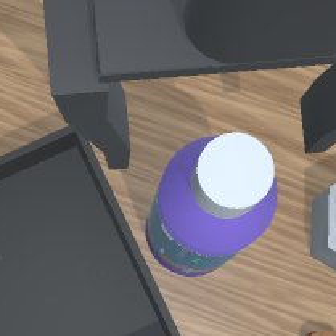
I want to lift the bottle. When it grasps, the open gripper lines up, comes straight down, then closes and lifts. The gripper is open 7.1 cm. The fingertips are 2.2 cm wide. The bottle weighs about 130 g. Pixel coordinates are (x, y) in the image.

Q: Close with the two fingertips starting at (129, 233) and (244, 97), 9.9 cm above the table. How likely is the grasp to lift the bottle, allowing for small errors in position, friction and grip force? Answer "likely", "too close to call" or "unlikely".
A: too close to call
